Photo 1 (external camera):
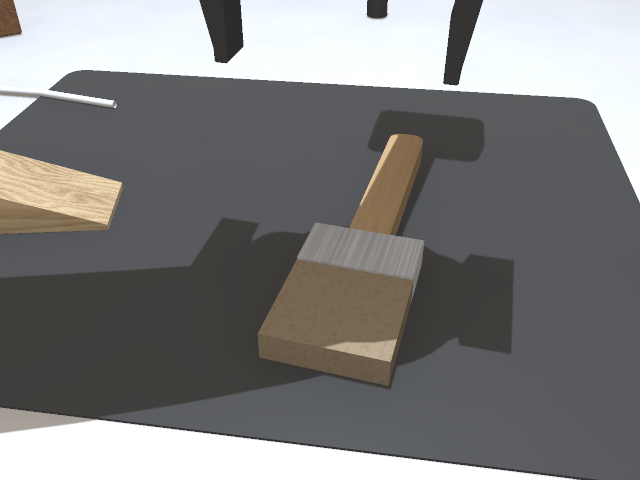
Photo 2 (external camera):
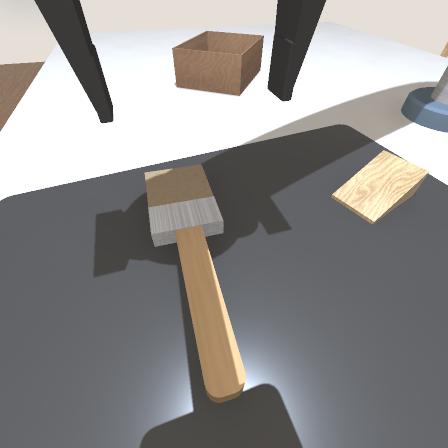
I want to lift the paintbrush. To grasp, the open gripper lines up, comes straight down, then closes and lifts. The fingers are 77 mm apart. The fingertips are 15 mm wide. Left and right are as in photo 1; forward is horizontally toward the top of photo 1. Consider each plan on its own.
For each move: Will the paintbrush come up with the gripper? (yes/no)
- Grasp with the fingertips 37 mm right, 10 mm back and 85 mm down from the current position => no
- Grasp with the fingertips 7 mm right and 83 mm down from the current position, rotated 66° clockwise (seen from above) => no
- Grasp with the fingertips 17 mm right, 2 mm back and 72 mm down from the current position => no
